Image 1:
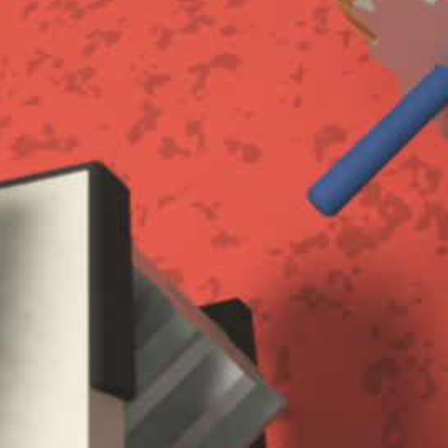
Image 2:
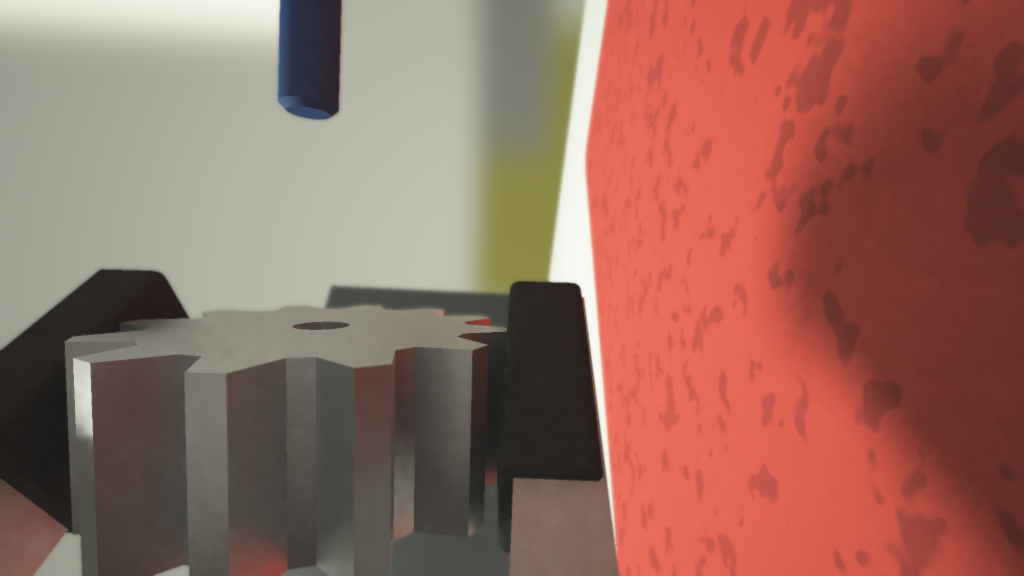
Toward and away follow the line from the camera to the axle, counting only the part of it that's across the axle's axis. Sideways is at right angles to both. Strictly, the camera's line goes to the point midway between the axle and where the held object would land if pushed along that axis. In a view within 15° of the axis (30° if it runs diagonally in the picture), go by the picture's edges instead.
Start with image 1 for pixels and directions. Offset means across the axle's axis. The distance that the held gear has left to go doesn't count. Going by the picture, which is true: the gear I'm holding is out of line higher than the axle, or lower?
higher
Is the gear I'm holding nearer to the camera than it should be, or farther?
It's farther than it should be.
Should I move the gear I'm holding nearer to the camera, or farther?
I should move it nearer.
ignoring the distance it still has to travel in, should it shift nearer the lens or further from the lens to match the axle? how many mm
nearer the lens, 2 mm
